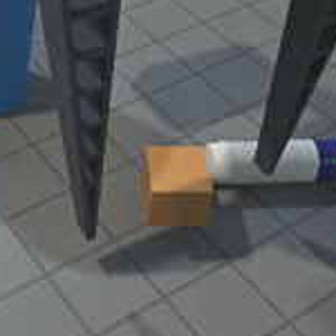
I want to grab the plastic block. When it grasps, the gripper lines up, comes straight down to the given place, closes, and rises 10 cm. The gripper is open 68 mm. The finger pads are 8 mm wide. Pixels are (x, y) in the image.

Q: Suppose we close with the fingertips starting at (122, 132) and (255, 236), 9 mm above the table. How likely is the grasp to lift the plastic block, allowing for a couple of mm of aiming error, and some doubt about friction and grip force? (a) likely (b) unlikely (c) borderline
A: c
